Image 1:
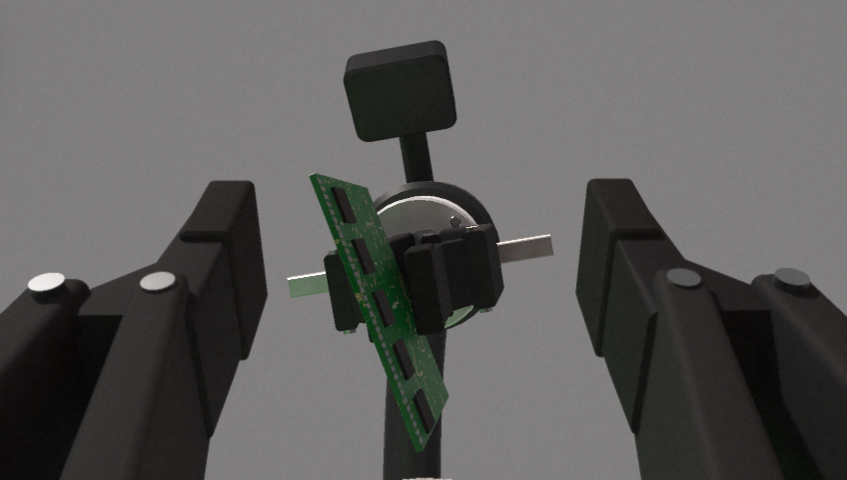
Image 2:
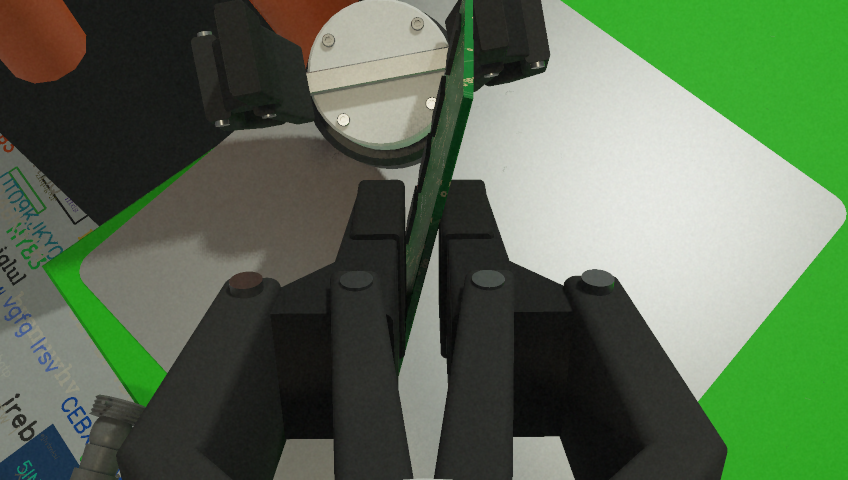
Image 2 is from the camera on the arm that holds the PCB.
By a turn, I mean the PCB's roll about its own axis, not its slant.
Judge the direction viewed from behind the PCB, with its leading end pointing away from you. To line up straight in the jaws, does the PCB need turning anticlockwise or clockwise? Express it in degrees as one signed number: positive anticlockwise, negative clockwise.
12
